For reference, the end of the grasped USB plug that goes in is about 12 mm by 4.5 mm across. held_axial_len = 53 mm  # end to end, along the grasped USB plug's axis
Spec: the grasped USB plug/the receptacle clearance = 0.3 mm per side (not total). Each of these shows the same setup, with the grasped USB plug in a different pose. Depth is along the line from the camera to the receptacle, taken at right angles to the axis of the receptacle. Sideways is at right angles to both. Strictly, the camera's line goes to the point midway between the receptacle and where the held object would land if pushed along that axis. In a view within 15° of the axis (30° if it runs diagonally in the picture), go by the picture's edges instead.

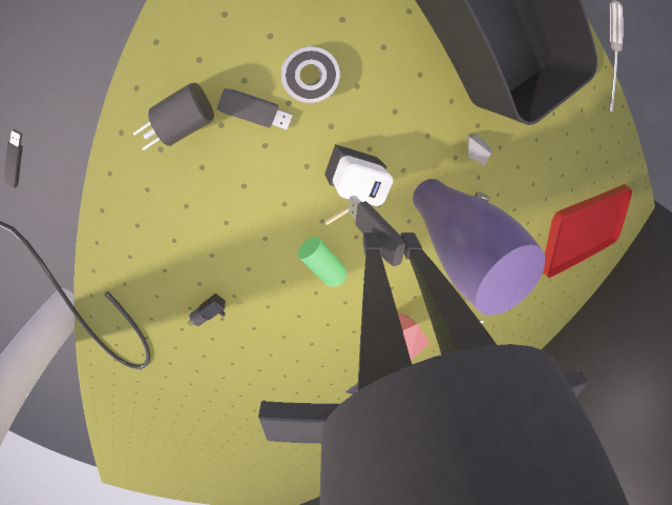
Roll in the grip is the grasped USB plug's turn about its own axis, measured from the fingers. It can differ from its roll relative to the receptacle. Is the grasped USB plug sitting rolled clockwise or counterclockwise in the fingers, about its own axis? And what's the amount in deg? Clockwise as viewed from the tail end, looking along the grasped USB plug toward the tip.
3.2° clockwise
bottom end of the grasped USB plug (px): (351,203)
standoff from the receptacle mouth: 0.0118 m

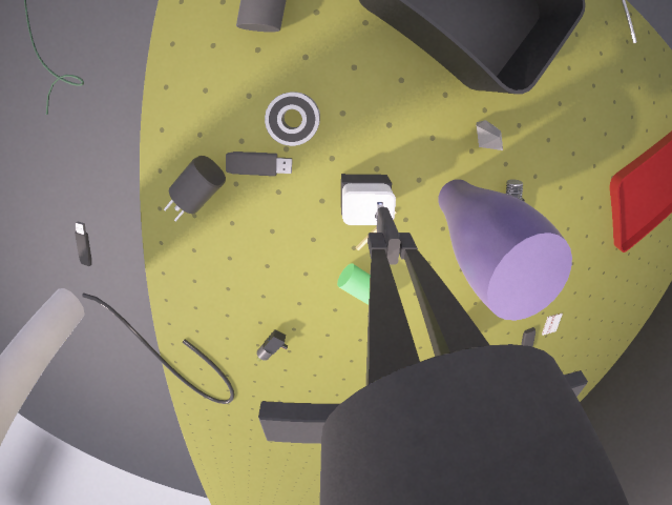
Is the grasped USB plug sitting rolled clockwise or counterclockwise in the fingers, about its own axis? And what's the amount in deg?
0.0°
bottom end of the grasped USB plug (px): (379,212)
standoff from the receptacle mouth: 0.0044 m

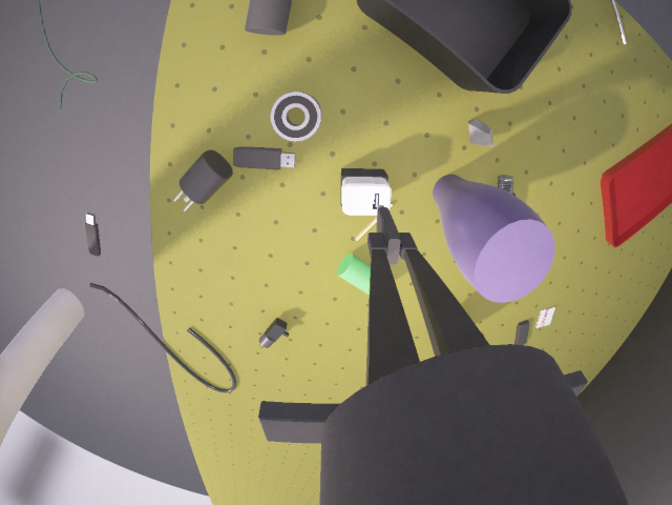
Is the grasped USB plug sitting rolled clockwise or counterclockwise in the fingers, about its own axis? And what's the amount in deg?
0.3° clockwise
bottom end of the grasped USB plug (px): (379,212)
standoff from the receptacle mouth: 0.0223 m

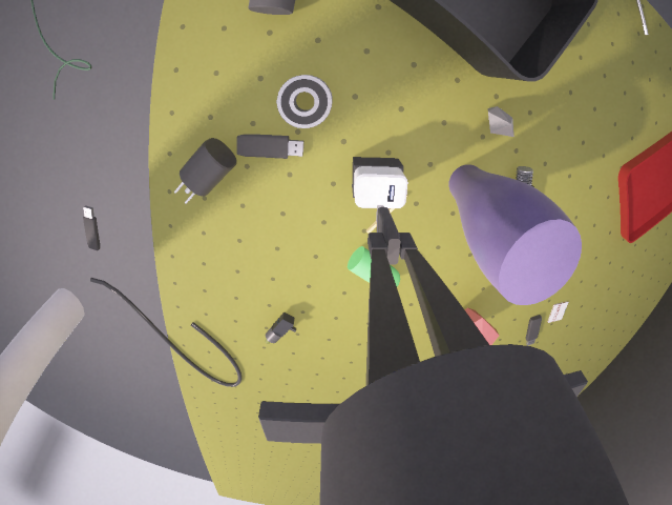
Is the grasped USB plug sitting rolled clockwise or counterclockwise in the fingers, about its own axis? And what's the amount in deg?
0.0°
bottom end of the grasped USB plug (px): (379,212)
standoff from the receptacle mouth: 0.0093 m

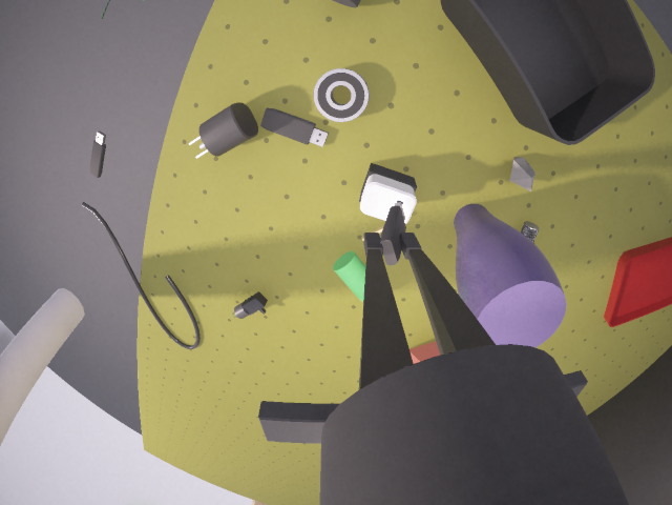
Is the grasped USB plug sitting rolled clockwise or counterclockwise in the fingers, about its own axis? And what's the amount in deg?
20.8° counterclockwise
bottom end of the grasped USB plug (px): (400,210)
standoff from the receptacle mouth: 0.0050 m

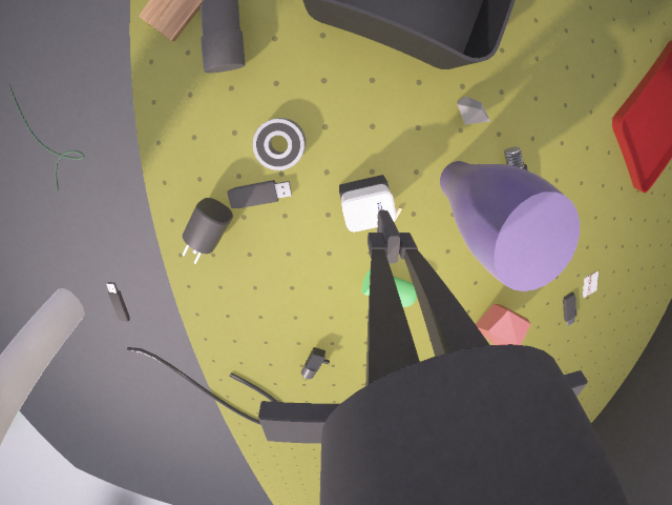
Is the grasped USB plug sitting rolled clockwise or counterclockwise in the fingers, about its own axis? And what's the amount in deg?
0.0°
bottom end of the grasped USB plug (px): (380,217)
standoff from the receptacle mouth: 0.0062 m

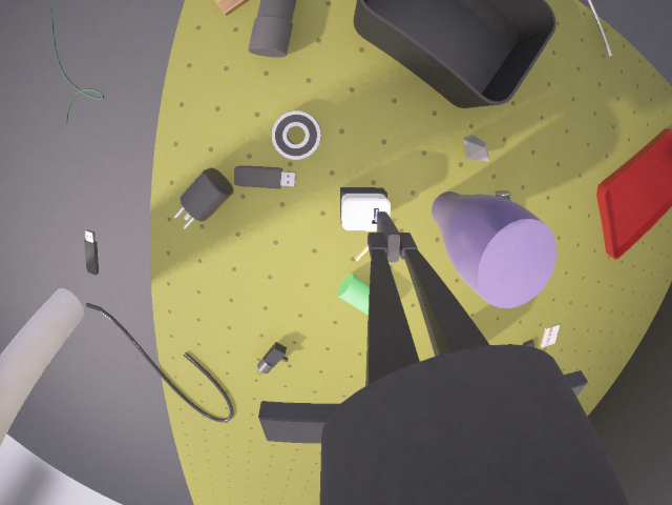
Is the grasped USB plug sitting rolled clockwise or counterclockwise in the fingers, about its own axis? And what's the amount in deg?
2.4° counterclockwise
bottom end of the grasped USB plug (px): (379,219)
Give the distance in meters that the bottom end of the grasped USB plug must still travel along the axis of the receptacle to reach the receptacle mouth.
Hard to tell at this size: about 0.0140 to 0.0380 m. A closer look would help.

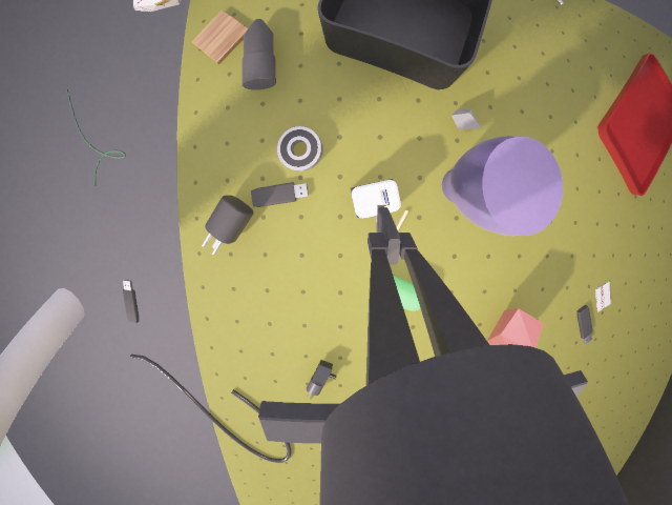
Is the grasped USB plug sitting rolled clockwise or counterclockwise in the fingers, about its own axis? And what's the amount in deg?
0.0°
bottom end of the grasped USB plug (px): (379,212)
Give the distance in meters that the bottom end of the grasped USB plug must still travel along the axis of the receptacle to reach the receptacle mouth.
Hard to tell from nearly end-on: about 0.0250 to 0.0510 m. A side view would settle it.
